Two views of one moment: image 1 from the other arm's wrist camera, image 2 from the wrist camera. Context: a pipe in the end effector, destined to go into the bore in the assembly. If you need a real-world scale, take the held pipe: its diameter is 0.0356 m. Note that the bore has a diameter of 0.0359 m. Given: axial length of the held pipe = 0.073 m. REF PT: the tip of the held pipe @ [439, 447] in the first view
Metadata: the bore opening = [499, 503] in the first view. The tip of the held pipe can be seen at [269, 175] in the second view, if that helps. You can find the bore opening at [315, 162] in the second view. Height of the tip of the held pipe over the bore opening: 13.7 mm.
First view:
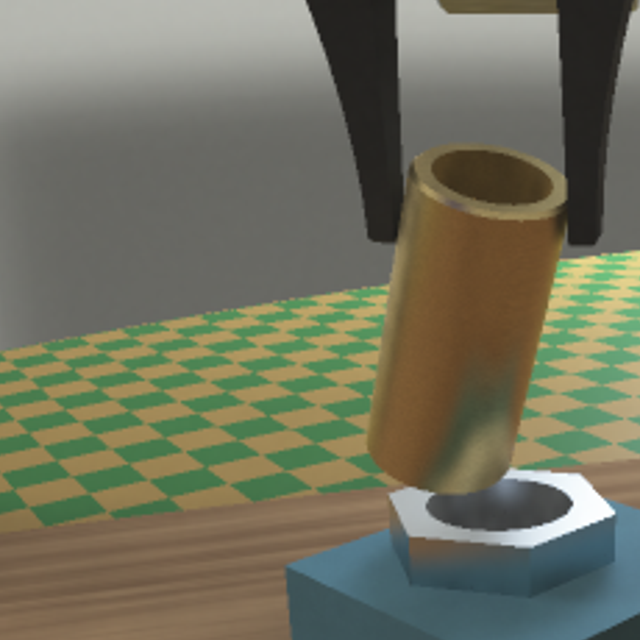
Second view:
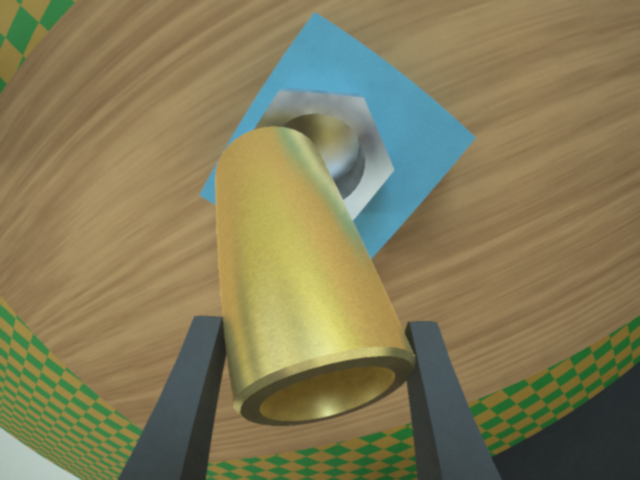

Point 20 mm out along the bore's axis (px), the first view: [497, 425]
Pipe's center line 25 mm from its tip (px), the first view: [455, 362]
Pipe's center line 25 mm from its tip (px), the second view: [282, 227]
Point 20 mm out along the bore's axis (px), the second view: [314, 181]
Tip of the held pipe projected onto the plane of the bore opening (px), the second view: [275, 163]
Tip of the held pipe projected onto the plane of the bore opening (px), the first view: [441, 500]

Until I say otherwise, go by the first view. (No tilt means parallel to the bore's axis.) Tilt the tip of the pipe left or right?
Right

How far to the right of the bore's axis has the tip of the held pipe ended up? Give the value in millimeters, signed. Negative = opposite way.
-14.2

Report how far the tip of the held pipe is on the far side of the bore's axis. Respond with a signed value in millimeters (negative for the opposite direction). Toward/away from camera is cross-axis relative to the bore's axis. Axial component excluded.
+3.2

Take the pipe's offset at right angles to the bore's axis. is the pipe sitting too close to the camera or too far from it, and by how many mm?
too far from the camera, 3.2 mm

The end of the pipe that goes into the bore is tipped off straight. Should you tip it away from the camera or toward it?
toward

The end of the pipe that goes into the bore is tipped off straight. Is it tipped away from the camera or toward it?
away

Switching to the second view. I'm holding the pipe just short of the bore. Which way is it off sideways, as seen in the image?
Left.

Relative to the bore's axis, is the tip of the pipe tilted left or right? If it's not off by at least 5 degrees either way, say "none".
Left

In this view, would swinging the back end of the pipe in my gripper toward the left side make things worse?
No
